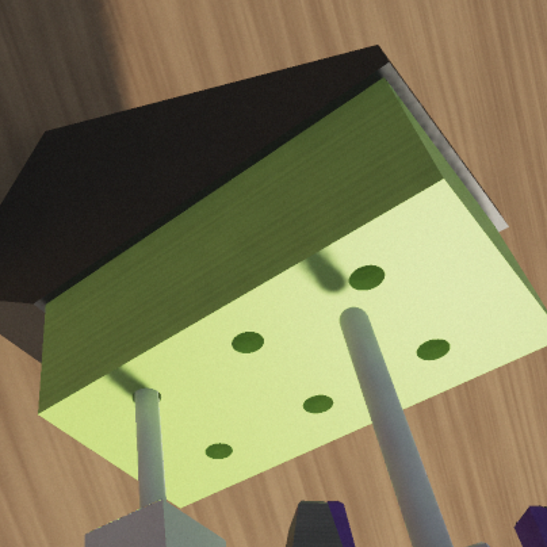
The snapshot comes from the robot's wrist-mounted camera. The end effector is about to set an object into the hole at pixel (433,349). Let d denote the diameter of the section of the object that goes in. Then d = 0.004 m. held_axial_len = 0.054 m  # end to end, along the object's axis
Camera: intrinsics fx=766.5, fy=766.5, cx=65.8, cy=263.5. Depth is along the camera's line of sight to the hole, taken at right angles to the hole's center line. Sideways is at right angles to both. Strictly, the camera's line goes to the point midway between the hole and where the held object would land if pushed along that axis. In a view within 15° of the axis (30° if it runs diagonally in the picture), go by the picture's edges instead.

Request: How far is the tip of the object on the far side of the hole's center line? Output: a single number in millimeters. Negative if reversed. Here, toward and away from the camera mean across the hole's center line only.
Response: -17

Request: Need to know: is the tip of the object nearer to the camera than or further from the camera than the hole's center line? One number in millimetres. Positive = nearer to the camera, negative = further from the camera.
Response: 17
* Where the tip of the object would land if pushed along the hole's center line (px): [346, 298]
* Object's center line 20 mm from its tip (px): [390, 425]
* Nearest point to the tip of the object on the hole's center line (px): [439, 362]

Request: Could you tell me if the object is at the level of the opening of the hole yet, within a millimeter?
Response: No
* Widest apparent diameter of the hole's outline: 35 px
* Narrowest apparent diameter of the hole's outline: 20 px
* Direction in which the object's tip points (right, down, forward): [0.03, -0.67, 0.74]
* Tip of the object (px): [350, 311]
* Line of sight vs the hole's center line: 52 deg
